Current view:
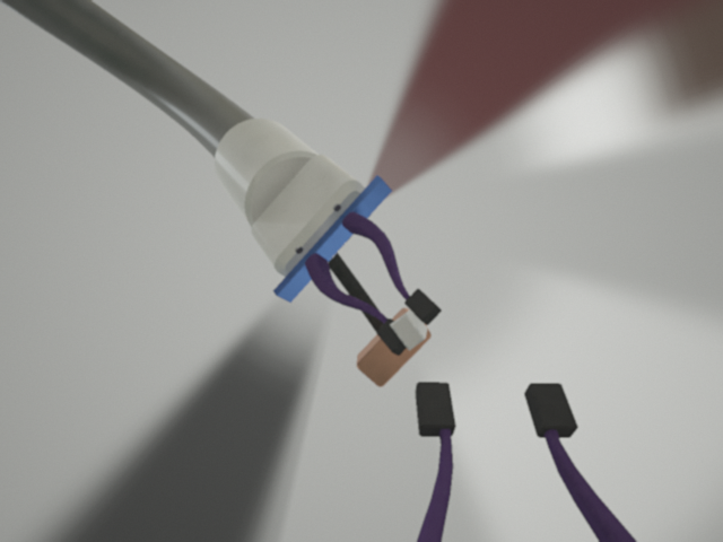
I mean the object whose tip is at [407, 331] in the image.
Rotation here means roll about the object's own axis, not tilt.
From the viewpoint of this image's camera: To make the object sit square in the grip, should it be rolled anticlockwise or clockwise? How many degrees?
9.6° anticlockwise

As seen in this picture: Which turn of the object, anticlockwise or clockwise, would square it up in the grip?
Anticlockwise

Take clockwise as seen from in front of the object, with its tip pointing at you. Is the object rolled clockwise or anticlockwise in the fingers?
Clockwise

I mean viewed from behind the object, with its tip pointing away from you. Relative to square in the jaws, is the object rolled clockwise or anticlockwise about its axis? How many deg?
9.6° anticlockwise
